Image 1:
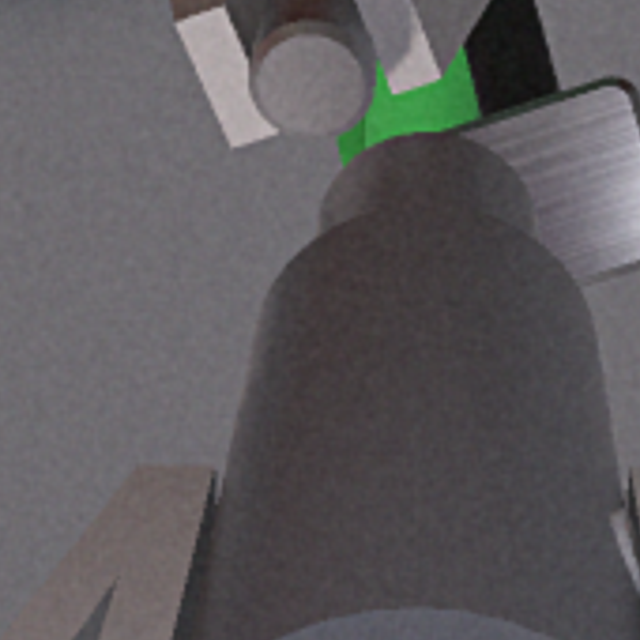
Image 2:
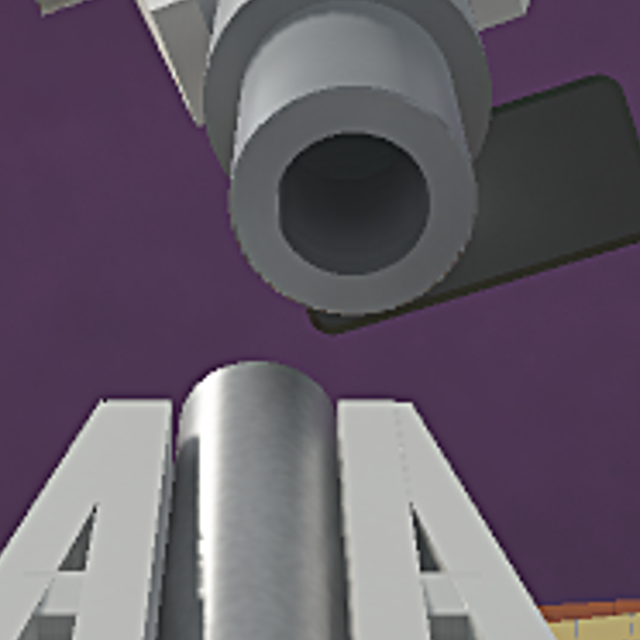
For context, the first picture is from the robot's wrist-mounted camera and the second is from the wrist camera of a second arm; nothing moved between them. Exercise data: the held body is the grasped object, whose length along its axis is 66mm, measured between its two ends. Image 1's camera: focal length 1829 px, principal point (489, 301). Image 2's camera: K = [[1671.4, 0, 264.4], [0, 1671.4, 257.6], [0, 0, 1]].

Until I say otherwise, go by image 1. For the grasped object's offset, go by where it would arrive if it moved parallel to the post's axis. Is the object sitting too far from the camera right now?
Yes
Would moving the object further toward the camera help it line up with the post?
Yes
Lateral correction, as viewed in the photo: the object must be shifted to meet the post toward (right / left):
Left
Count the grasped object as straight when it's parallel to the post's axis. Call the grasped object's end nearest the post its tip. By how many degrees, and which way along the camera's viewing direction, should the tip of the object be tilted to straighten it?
2° toward the camera
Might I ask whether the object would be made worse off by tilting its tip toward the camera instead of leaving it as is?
No
